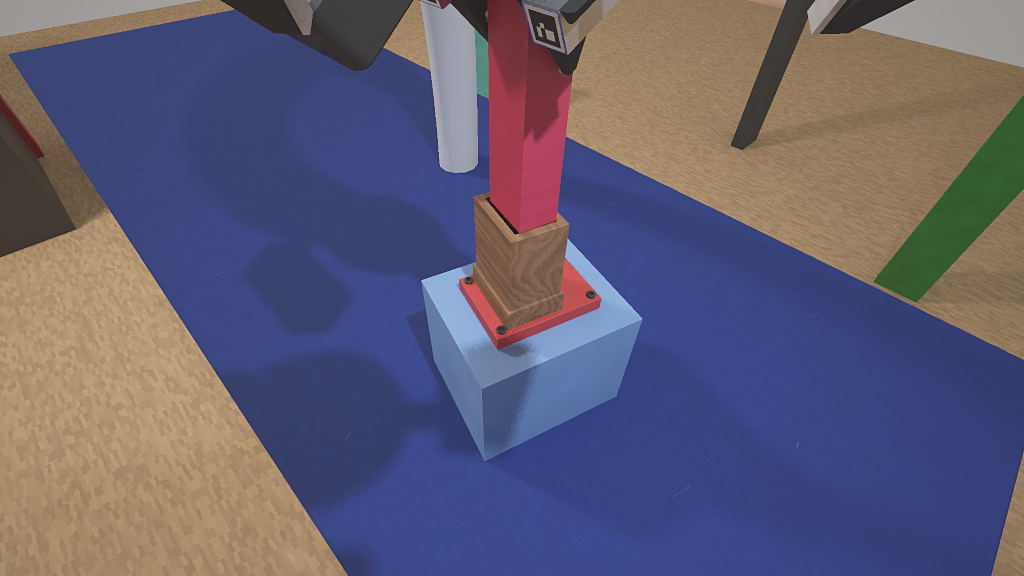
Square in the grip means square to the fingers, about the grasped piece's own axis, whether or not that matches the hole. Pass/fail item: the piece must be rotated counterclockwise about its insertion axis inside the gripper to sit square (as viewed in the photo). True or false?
True
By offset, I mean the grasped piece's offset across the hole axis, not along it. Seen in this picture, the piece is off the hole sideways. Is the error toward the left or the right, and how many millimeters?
Toward the right, 1 mm
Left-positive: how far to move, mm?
1 mm
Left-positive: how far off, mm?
-1 mm
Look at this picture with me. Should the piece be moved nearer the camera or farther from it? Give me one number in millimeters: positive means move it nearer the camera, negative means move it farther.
-2 mm
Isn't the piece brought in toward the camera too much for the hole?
Yes
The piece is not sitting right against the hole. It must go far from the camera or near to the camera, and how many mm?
Far from the camera, by 2 mm.
